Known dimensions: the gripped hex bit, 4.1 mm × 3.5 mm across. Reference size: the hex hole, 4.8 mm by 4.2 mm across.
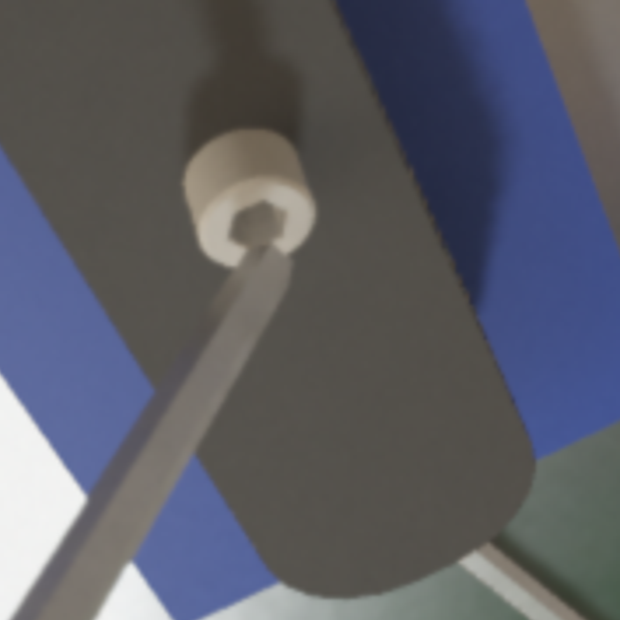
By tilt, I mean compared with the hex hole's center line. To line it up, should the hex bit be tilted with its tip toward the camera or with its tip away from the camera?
Tilt it 29° with its tip toward the camera.
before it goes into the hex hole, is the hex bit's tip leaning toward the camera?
no
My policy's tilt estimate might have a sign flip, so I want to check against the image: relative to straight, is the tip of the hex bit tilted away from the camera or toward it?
The tip is tilted away from the camera.
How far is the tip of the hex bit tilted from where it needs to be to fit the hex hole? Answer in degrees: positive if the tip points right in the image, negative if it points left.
+19°
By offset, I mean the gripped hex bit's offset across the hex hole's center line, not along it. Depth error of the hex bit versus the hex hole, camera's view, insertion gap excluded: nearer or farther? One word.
farther
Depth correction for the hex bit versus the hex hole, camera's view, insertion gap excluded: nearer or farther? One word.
nearer
